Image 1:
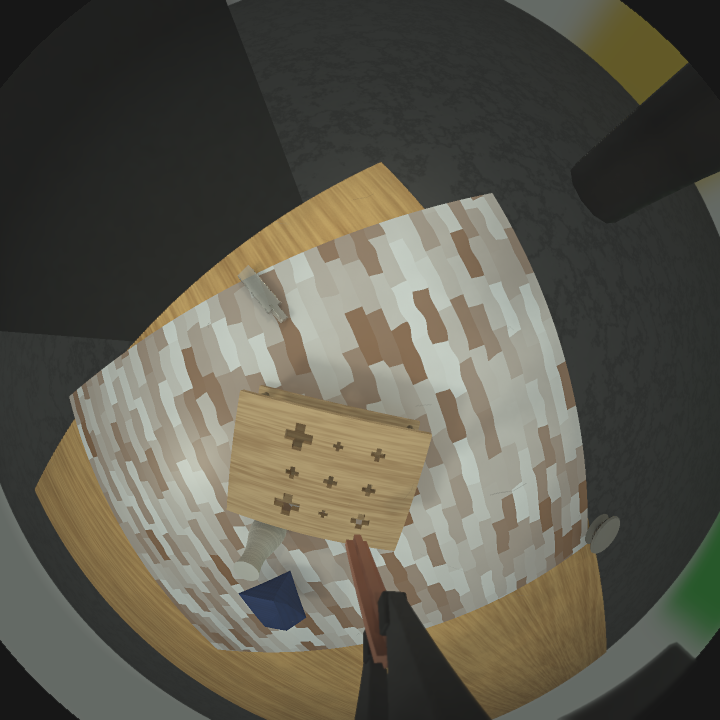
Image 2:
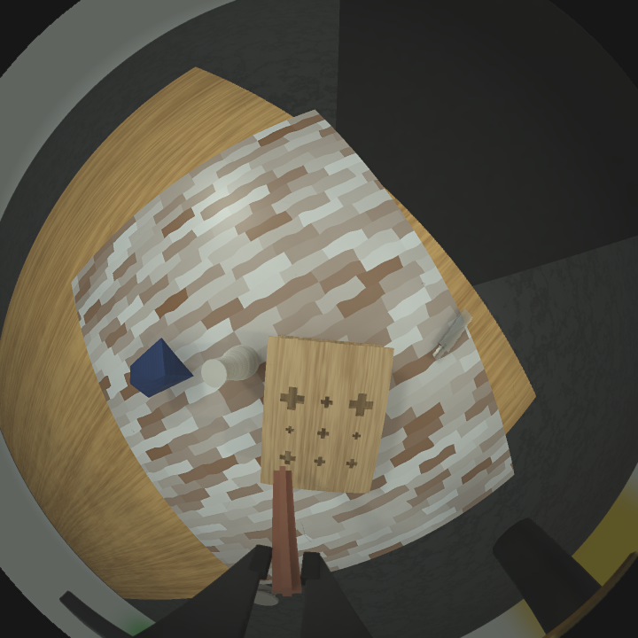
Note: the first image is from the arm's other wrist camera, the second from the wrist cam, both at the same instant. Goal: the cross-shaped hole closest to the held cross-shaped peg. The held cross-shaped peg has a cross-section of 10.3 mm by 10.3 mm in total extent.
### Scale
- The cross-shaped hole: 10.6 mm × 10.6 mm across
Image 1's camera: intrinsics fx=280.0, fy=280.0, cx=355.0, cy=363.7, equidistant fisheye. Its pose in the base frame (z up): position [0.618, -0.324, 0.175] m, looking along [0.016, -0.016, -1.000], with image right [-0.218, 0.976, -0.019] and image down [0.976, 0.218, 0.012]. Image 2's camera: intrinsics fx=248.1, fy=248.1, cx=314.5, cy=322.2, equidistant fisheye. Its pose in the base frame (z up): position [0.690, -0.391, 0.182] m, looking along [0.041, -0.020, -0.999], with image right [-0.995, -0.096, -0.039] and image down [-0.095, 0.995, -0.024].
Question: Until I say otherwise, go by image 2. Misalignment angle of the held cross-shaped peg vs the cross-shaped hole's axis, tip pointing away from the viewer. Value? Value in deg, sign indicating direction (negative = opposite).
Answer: -5
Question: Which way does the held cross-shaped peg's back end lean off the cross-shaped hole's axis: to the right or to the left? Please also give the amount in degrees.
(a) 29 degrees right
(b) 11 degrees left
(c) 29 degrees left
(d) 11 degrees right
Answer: d
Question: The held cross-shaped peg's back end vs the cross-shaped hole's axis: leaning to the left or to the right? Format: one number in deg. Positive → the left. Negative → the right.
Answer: -11
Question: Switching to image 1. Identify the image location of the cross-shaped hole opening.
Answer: x=359, y=521
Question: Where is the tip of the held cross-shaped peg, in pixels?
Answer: x=355, y=543
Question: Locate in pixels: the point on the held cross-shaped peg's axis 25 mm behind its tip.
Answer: x=364, y=570
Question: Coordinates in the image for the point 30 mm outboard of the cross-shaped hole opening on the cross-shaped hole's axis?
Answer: x=359, y=554
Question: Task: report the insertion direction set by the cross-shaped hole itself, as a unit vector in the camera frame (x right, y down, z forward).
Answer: [0.02, -0.01, 1.00]
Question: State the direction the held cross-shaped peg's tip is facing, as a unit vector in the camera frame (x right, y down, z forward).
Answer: [-0.13, 0.13, 0.98]
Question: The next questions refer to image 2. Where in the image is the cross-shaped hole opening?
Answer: x=287, y=457
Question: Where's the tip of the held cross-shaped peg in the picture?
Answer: x=282, y=472
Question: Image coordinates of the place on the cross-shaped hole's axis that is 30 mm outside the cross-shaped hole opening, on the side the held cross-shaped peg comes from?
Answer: x=280, y=483
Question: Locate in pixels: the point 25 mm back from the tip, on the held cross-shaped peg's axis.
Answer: x=283, y=503
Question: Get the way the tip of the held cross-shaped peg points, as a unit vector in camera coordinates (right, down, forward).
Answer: [-0.12, -0.11, 0.99]
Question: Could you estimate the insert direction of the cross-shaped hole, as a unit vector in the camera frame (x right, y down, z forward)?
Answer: [0.04, 0.02, 1.00]
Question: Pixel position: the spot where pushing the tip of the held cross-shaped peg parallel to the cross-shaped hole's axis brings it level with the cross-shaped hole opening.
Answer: x=287, y=455
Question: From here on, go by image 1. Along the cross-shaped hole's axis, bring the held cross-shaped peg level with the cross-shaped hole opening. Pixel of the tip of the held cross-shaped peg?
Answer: x=356, y=521
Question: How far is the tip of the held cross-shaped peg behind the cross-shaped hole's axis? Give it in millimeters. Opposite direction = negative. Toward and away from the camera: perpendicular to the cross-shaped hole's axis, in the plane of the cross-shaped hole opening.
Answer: -0.4
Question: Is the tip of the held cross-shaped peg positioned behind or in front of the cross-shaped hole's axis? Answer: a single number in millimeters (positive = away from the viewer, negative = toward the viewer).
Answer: -0.4
